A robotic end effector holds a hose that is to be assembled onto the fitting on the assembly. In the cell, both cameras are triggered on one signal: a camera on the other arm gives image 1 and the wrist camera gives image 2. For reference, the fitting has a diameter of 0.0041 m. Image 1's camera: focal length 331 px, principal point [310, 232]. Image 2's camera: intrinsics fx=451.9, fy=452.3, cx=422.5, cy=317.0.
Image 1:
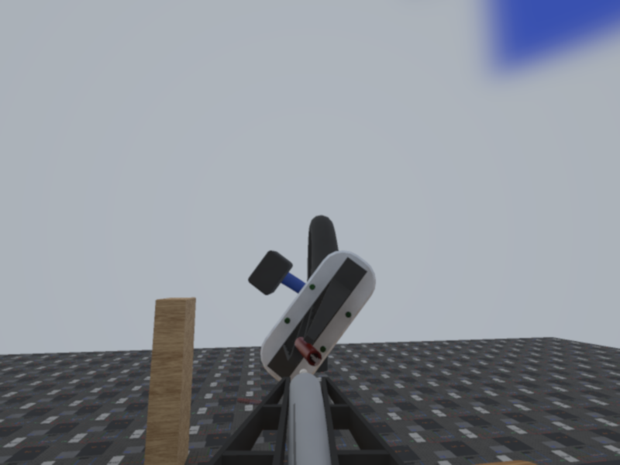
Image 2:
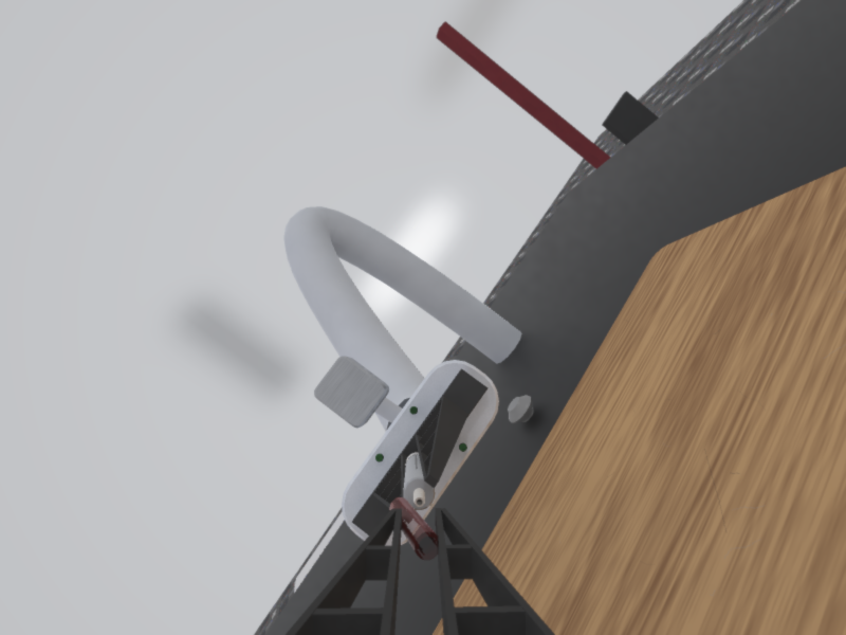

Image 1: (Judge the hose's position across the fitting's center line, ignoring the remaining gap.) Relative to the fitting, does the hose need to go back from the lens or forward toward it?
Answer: Back from the lens, 4.1 mm.
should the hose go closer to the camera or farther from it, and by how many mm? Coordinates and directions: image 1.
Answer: farther from the camera, 4.1 mm
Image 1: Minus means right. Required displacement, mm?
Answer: 5.4 mm
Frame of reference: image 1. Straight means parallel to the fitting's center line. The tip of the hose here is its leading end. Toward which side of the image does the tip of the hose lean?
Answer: Right
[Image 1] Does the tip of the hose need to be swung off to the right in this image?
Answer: No.
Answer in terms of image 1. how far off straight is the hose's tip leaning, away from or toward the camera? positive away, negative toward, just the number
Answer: -8.5°
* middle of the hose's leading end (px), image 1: [314, 358]
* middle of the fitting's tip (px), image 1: [303, 372]
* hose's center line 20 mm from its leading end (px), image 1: [306, 349]
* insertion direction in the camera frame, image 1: [0.05, 0.00, -1.00]
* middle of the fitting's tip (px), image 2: [419, 502]
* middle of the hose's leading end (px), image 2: [399, 507]
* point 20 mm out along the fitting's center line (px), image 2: [420, 517]
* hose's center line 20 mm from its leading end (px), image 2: [411, 523]
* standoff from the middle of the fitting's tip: 3.1 mm
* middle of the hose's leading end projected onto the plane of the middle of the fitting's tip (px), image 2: [399, 505]
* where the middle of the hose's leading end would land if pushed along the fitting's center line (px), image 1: [314, 361]
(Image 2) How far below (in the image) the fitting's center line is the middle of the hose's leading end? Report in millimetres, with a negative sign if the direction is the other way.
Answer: 1.0
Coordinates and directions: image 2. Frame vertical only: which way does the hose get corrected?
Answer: Toward the top
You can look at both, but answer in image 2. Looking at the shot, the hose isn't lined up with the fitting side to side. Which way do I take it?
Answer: Right
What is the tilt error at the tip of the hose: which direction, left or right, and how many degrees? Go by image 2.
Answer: Left, 11.6°
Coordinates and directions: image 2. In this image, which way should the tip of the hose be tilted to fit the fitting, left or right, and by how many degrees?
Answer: Right, 11.6 degrees
